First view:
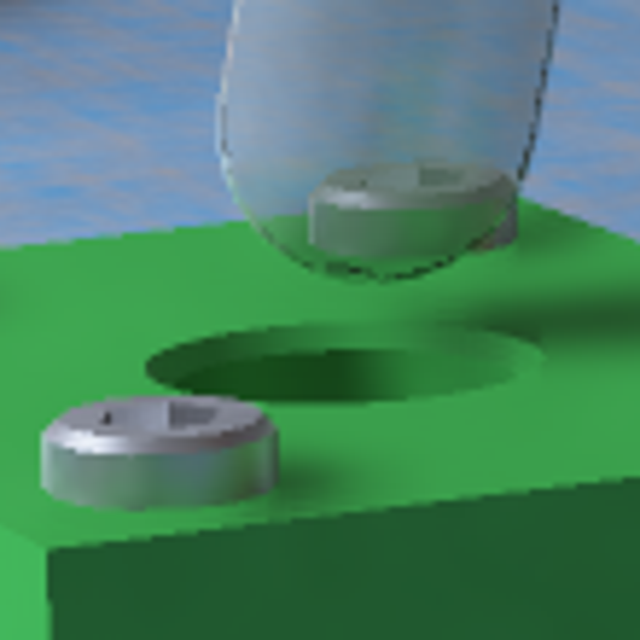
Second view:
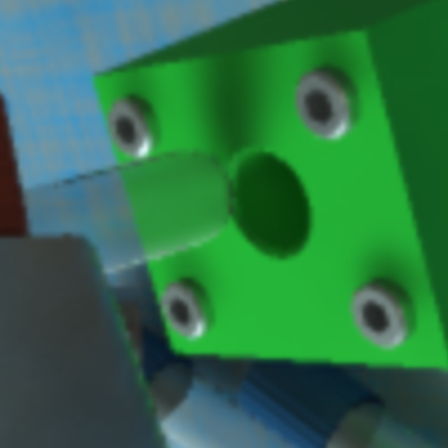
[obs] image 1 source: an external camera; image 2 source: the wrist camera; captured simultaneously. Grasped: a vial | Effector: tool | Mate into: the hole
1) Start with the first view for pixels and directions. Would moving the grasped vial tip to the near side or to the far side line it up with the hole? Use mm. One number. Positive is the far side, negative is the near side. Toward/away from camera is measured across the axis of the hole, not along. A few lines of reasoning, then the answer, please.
The first view: tip at [349, 274], hole at [342, 362]
The second view: tip at [217, 188], hole at [267, 203]
Let g be the gap along the axis, d the offset away from the first view's camera, and s the offset to the right in the first view
s ≈ 0.2 mm
In the first view it looks 2.5 mm out along the axis: 0.98 g + 0.21 d = 2.5
In the second view it looks -3.4 mm across the axis (down is positive): -0.63 d - 0.78 s = -3.4
Solving: g = 1.4 mm, d = 5.1 mm
=> -5.1
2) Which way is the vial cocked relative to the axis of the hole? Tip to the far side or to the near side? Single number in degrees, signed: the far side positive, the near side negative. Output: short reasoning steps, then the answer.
If it were straight, the vial would be seen about 79° from end-on
It's seen about 76° from end-on
Its rear end leans 79 - 76 = 3° to the near side, so its tip points to the far side
=> 3
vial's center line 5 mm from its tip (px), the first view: [379, 105]
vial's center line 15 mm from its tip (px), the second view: [106, 220]
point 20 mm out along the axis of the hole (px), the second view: [106, 281]
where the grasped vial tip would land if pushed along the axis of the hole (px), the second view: [228, 183]
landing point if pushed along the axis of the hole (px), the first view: [350, 325]
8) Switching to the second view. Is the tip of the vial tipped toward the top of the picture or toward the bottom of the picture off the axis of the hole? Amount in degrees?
down, 6 deg
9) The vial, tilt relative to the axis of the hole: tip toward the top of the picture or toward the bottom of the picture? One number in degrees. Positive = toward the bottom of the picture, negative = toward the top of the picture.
6
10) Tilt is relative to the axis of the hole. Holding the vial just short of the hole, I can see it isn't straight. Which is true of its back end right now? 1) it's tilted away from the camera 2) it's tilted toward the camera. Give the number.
2
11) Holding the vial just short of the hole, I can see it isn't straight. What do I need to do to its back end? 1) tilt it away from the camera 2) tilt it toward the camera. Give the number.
1
